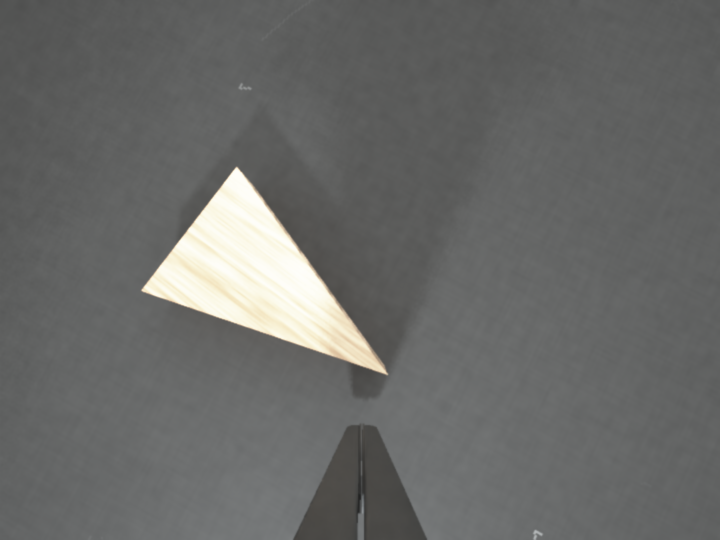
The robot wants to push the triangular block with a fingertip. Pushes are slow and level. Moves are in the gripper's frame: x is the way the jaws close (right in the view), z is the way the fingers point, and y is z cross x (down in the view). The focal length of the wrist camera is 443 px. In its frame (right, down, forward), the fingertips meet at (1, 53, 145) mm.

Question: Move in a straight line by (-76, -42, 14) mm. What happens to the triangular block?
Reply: It slides along with almost no turn.

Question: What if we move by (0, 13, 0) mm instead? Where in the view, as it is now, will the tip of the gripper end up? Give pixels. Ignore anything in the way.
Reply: (361, 466)

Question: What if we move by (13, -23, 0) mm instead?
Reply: (403, 367)

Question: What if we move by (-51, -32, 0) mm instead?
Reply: (200, 337)
